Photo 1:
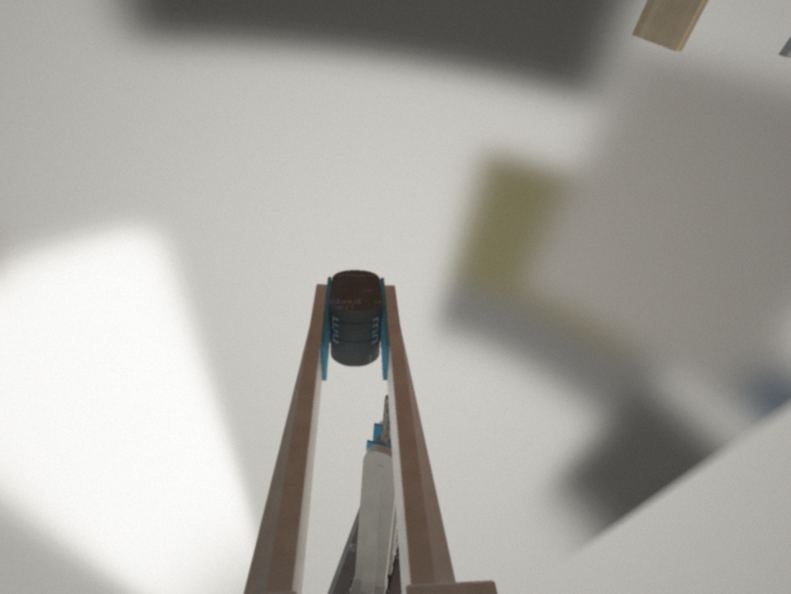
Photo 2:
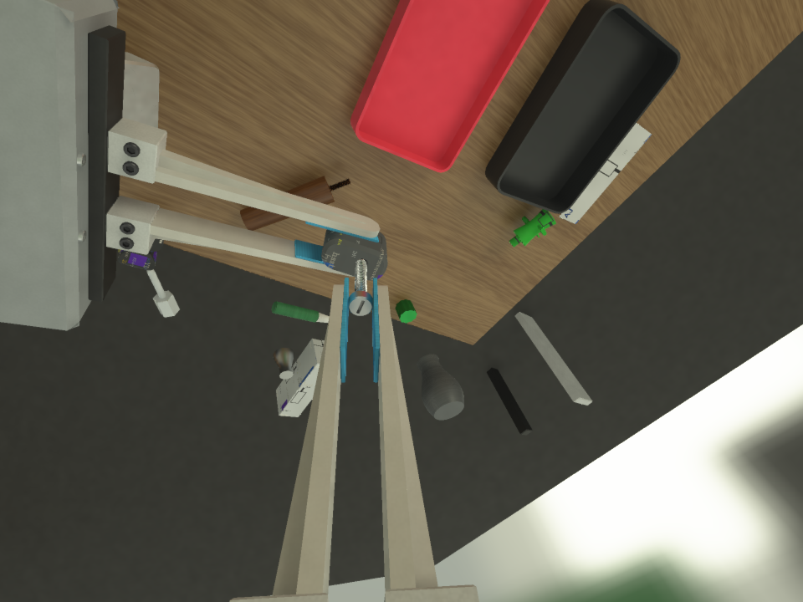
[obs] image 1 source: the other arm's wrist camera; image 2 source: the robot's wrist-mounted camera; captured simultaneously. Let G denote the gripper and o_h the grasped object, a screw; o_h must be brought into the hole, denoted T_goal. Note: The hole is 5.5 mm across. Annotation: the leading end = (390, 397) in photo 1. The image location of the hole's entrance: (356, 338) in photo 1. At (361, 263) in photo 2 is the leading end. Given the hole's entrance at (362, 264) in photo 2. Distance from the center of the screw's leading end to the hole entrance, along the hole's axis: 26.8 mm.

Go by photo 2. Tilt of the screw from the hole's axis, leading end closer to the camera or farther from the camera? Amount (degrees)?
1.5° closer
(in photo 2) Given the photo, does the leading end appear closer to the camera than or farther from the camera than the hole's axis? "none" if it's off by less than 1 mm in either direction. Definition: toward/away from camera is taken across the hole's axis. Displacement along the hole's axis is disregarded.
Closer
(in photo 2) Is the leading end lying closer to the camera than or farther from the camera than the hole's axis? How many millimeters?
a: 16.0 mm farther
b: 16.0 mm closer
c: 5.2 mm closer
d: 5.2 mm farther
b
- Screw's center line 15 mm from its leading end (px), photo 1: (387, 422)
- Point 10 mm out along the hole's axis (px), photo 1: (355, 358)
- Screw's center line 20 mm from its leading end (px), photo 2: (360, 290)
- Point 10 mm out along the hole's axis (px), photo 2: (361, 274)
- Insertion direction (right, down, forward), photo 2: [-0.06, -0.58, 0.81]
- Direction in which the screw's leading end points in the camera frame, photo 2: [-0.07, -0.61, 0.79]
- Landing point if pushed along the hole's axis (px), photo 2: (362, 235)
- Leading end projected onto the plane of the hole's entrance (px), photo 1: (393, 345)
